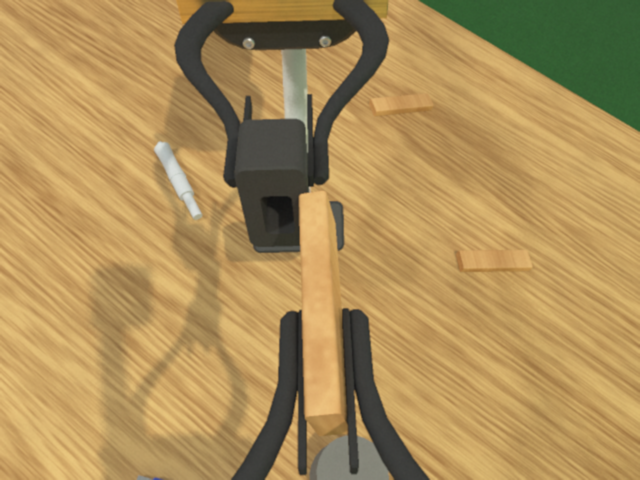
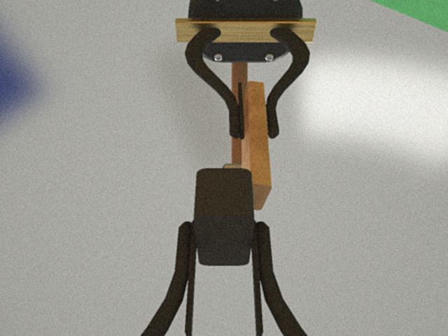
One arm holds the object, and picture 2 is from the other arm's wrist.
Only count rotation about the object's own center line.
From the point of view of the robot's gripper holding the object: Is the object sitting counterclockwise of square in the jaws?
Yes
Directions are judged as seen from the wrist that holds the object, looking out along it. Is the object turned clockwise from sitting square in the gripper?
No
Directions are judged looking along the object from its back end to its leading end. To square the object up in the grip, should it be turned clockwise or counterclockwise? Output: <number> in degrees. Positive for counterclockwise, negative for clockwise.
-9.8
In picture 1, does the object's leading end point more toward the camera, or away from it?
Away
